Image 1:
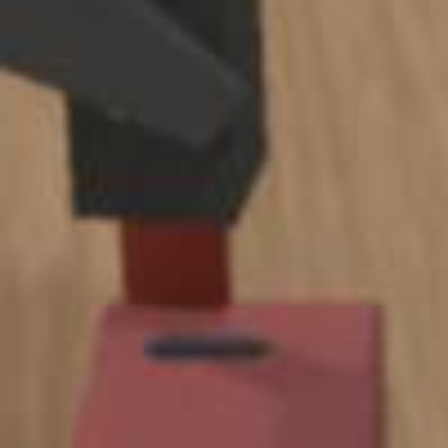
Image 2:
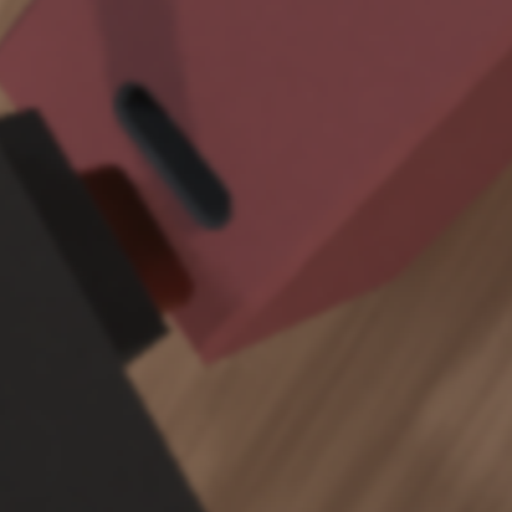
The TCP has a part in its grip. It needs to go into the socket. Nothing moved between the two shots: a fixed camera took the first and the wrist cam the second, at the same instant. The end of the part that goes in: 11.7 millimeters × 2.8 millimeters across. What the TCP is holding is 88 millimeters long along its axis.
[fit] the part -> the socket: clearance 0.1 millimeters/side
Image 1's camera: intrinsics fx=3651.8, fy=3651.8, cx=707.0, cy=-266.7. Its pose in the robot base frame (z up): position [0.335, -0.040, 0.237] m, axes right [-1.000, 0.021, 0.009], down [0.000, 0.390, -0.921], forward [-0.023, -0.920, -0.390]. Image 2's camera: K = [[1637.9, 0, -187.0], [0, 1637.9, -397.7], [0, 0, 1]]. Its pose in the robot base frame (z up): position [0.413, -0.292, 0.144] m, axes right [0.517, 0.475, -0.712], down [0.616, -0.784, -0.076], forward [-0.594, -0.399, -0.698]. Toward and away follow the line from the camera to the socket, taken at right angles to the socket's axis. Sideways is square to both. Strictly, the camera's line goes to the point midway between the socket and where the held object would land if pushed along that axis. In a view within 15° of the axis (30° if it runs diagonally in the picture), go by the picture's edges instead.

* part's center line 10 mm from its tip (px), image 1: (173, 218)
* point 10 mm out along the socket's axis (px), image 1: (202, 264)
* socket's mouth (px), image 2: (171, 153)
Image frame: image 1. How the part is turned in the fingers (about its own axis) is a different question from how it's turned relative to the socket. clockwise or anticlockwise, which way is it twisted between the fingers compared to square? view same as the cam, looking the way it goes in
clockwise
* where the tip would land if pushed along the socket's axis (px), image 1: (179, 325)
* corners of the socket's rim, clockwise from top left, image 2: (134, 81), (233, 204), (210, 229), (113, 106)
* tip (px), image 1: (178, 302)
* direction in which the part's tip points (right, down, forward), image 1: [-0.01, 0.92, 0.39]
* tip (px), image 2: (147, 232)
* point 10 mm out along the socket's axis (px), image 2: (95, 175)
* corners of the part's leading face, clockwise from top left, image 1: (130, 292), (232, 298), (226, 312), (123, 305)
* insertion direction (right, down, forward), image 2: [0.71, 0.08, 0.70]
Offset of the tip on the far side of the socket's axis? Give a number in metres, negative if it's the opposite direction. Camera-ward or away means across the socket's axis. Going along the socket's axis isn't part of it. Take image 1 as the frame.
0.0048
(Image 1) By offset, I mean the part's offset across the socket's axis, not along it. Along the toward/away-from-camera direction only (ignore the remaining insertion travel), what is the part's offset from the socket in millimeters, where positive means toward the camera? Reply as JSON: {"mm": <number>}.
{"mm": -4.8}
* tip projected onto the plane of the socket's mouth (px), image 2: (168, 225)
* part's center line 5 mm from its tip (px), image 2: (109, 245)
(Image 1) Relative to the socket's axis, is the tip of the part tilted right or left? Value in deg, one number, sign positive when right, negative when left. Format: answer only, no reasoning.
0
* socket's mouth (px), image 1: (207, 348)
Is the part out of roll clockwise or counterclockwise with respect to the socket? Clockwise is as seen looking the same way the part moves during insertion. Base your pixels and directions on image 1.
clockwise
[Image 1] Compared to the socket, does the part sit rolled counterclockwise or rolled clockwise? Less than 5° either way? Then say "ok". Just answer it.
clockwise
